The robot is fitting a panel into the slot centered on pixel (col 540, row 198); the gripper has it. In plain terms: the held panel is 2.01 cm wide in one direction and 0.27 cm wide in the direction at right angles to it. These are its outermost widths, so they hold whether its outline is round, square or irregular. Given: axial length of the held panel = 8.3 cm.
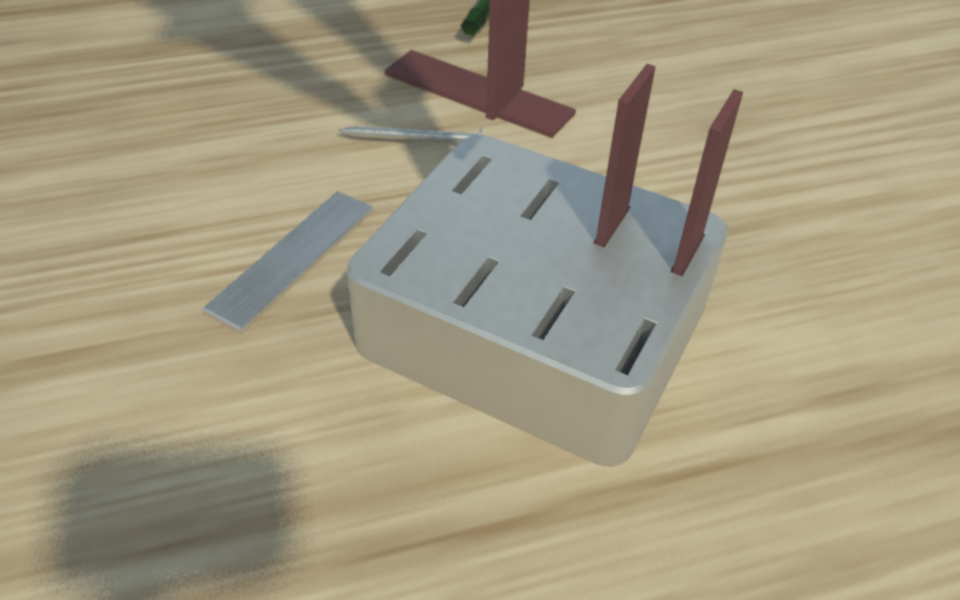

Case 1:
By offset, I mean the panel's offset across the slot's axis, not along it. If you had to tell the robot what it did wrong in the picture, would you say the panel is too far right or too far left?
I'd say it's too far left.

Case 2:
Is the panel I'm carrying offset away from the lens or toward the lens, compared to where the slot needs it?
It's offset away from the lens.

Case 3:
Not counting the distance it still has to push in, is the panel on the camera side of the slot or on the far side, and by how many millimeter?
On the far side, 5.8 mm.
